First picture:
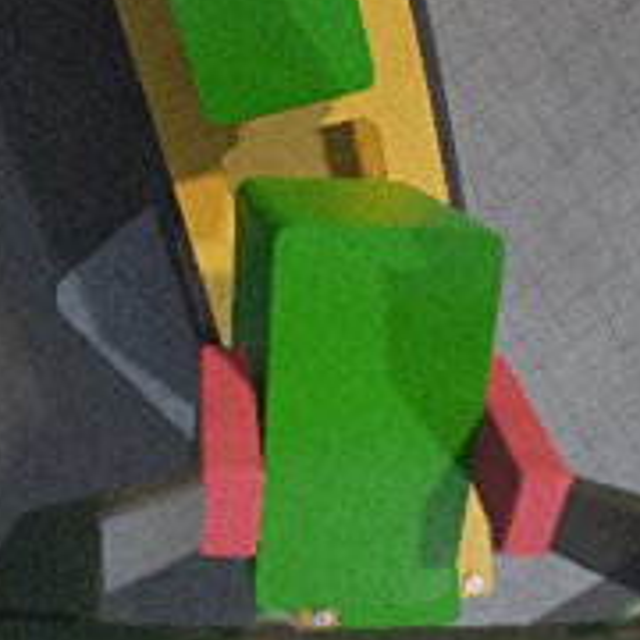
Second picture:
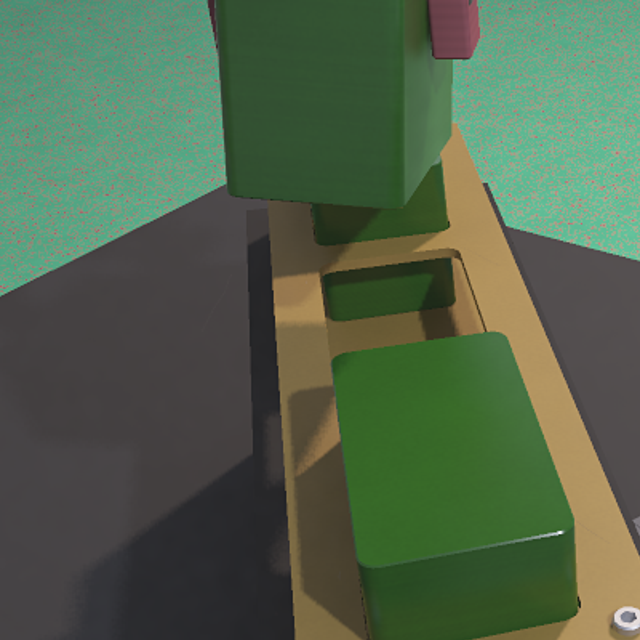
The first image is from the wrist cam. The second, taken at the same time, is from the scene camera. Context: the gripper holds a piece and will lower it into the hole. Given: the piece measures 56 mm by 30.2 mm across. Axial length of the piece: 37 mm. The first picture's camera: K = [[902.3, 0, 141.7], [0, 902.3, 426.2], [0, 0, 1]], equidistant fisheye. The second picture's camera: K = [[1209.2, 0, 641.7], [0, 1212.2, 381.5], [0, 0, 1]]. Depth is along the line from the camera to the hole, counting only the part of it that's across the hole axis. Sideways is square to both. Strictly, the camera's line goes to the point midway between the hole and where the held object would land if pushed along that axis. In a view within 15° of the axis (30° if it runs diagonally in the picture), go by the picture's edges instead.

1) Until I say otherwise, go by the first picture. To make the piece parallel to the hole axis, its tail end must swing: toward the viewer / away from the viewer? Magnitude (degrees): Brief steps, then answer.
If it were straight, the piece would be seen about 29° from end-on
It's seen about 23° from end-on
Its tail end leans 29 - 23 = 6° toward the viewer, so its leading end points away from the viewer
So: away, 6°
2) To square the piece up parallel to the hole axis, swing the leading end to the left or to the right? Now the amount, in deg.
right, 7°
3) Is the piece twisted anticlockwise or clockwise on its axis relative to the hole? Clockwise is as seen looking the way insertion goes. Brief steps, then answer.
Across its leading end, its midline runs from (230, 343) to (403, 342)
Matched to the hole, that would run from (233, 367) to (402, 318)
So it's rolled about 17° clockwise
So: clockwise
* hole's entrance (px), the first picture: (328, 264)
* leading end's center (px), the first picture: (319, 342)
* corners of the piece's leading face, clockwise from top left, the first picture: (235, 175), (418, 181), (386, 487), (224, 491)
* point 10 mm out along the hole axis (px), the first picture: (335, 284)
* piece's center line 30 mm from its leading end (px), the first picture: (363, 414)
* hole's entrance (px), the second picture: (403, 317)
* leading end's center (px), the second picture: (351, 161)
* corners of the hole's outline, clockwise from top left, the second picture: (317, 264), (457, 246), (503, 379), (336, 405)
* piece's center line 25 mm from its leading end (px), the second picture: (348, 25)
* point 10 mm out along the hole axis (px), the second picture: (398, 274)
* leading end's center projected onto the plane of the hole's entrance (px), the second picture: (373, 317)
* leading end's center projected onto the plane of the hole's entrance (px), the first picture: (297, 263)
